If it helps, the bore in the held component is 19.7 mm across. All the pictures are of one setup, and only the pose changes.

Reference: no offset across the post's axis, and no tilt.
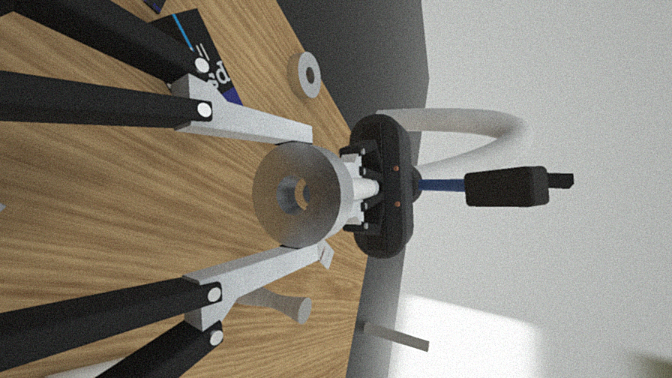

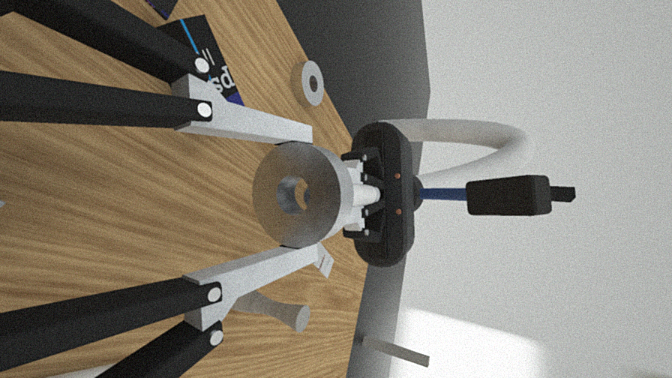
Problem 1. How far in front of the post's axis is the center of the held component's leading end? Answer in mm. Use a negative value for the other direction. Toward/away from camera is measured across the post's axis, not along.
-0.8
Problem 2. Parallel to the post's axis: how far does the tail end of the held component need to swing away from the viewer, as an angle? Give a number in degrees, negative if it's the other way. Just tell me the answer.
0
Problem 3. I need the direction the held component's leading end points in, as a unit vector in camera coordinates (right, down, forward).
[0.43, -0.04, 0.90]
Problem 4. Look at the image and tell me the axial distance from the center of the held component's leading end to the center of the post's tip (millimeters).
1.8

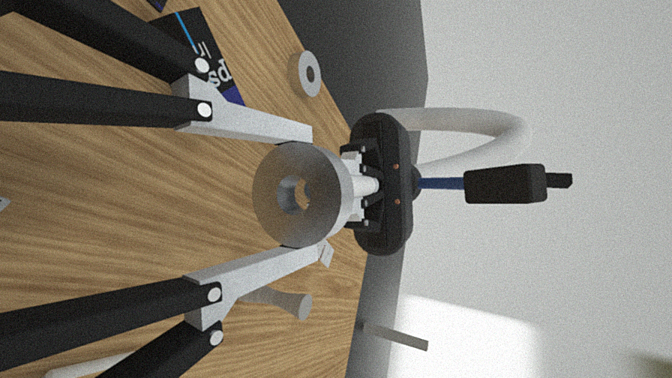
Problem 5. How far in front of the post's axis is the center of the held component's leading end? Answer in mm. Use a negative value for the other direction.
0.1
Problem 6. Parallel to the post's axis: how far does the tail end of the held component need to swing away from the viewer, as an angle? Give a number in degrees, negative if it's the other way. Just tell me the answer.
0
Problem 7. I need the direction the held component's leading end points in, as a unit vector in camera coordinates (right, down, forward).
[0.42, -0.03, 0.91]
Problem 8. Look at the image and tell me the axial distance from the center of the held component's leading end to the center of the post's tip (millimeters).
4.2

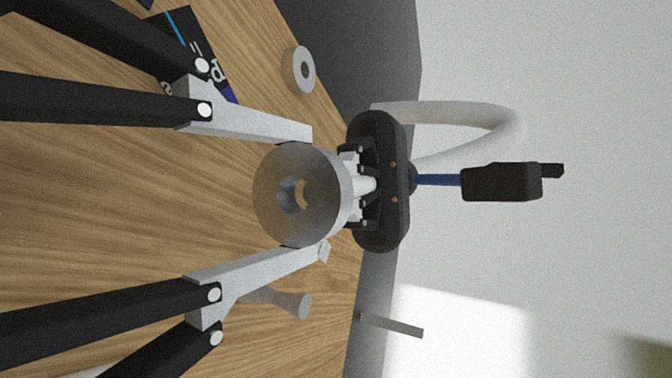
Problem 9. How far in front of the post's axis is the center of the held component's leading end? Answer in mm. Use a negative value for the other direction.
0.3
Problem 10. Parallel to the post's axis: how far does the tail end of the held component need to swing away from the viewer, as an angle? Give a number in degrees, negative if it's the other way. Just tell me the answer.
-1
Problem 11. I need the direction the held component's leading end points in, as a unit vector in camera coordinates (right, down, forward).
[0.43, -0.04, 0.90]
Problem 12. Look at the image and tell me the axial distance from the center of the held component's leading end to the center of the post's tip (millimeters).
2.9

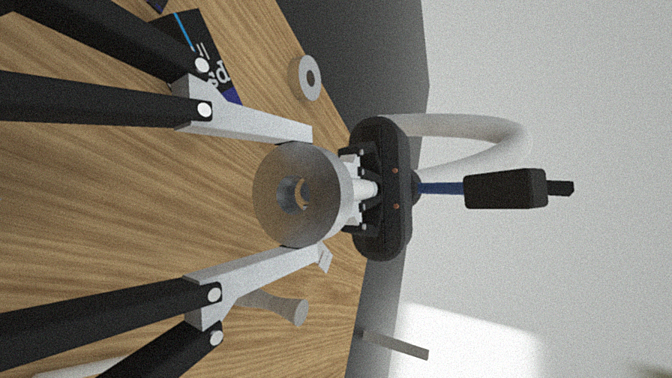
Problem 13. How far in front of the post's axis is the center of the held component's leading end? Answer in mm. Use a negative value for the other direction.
1.0
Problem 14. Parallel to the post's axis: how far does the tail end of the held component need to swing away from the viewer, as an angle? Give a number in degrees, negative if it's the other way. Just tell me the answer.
0
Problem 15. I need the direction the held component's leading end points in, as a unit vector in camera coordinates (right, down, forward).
[0.43, -0.01, 0.90]
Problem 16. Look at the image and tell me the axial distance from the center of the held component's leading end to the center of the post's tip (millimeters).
1.2

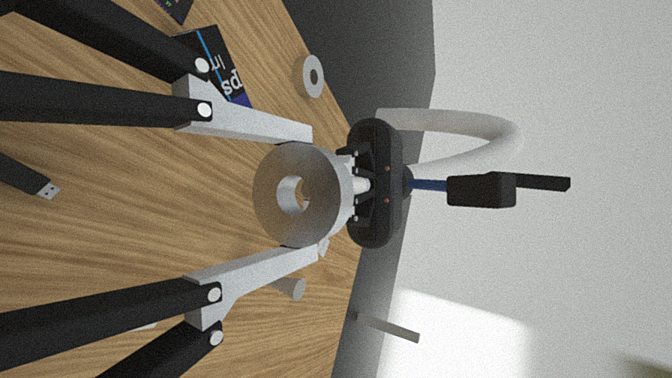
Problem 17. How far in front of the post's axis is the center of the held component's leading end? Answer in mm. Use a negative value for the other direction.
15.9
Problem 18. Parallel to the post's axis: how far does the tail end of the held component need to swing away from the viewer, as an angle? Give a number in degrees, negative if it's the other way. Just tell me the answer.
0
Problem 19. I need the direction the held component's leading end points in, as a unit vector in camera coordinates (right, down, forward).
[0.43, -0.04, 0.90]
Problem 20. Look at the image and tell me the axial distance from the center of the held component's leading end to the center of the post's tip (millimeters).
25.6

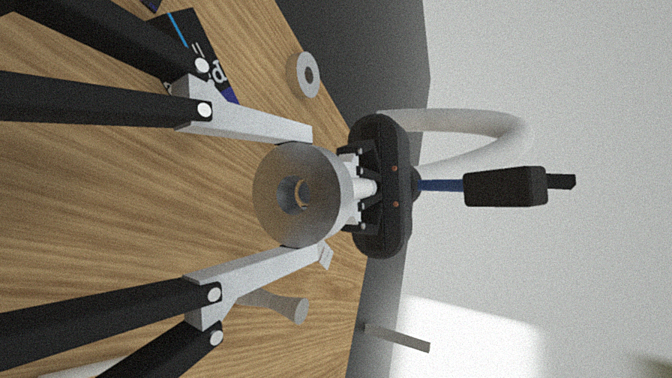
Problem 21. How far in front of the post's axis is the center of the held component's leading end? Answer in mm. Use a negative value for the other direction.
1.8
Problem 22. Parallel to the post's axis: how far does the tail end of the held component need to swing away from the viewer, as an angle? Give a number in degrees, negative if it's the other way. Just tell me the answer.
0
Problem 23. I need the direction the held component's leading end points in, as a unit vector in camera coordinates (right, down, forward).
[0.43, -0.04, 0.90]
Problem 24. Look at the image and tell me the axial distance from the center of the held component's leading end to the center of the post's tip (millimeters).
0.3

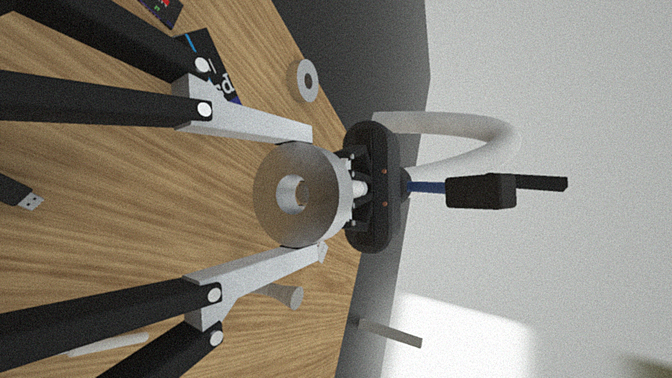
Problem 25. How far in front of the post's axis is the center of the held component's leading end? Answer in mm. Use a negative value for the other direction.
16.2
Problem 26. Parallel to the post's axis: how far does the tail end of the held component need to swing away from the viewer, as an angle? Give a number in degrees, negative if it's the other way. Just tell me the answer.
-1
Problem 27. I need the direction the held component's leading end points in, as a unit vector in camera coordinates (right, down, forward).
[0.45, 0.01, 0.89]
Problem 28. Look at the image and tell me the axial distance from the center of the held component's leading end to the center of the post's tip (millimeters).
19.6
